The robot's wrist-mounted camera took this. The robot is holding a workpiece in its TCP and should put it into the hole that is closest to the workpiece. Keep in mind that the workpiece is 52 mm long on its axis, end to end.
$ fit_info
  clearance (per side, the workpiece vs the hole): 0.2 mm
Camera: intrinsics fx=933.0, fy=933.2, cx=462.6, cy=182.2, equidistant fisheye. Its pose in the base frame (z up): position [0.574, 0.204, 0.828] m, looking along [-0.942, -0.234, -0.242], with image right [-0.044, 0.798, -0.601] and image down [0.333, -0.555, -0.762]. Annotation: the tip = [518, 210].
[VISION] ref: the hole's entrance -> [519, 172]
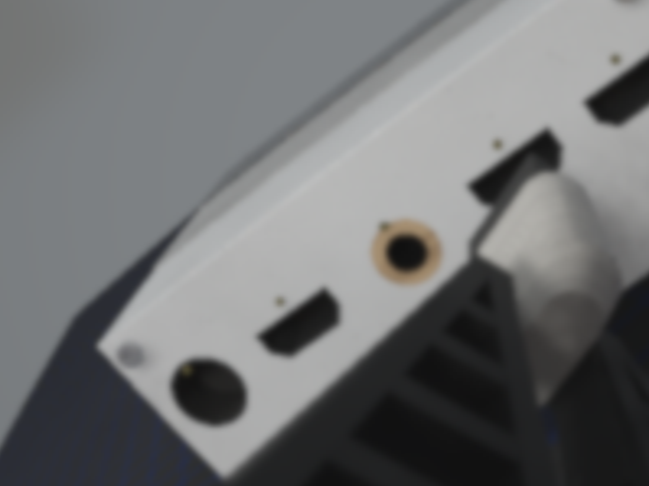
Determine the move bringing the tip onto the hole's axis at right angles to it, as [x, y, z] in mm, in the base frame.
[-0.1, 1.3, -0.6]
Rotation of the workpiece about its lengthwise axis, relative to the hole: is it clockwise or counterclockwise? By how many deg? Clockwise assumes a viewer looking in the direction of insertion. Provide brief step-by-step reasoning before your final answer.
Across its tip, its midline runs from [498, 197] to [537, 222]
Matched to the hole, that would run from [504, 192] to [532, 228]
So it's rolled about 20° counterclockwise
=> counterclockwise, 20 degrees
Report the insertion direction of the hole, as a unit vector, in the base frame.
[-1.00, -0.06, 0.00]
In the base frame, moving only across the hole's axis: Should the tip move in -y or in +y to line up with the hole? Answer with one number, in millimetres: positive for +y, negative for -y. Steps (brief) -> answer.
Move right ≈ 1.5 mm, along [-0.05, 0.90, -0.43]
Move away from the camera ≈ -0.1 mm, along [0.03, -0.43, -0.90]
y: 1.5 × 0.9 + -0.1 × -0.43 = 1.4 mm
=> 1.4
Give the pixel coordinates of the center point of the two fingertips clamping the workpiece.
[529, 321]
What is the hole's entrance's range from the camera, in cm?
17.8 cm
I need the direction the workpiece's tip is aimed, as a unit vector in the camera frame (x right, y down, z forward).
[-0.01, -0.30, 0.95]
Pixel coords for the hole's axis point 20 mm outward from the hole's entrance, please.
[526, 206]
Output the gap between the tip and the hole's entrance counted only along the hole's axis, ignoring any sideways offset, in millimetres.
20.7 mm
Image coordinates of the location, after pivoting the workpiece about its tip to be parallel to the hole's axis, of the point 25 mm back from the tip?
[528, 267]
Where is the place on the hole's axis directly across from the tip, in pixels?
[526, 208]
